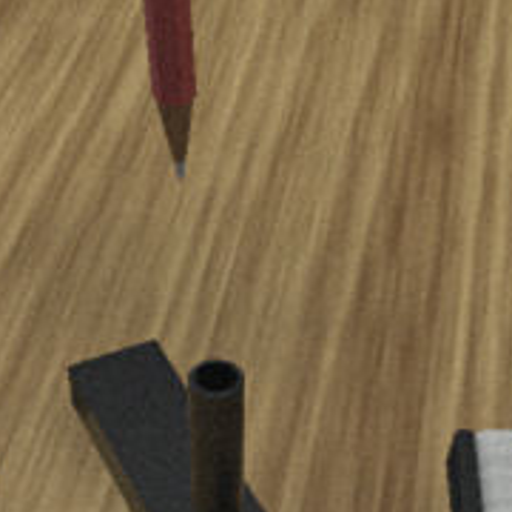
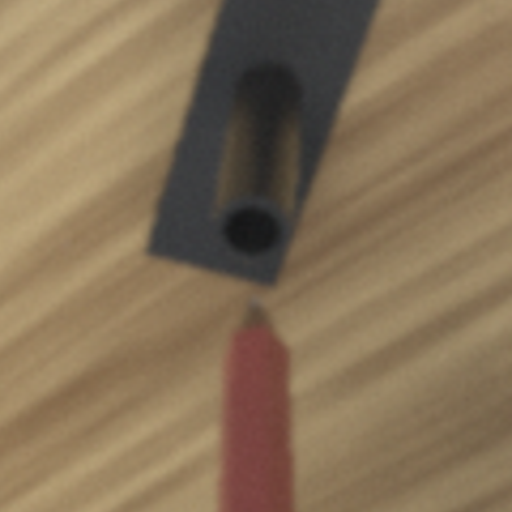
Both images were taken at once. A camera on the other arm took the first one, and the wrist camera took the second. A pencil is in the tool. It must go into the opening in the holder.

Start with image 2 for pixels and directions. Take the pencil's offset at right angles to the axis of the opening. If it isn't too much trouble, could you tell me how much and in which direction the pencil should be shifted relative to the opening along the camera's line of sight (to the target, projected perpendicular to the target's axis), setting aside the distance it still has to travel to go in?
11.6 mm away from the camera
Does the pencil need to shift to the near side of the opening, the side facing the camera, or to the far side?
far
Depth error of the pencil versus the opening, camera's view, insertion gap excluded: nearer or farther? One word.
nearer
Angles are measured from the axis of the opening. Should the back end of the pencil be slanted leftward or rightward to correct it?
It should be slanted leftward.
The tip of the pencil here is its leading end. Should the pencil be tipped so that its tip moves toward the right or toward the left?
Its tip should move toward the right.
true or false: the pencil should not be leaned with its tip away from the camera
true
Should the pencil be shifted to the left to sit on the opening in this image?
Yes
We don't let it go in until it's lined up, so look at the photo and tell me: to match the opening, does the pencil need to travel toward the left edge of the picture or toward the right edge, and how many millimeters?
Toward the left edge, 1.5 mm
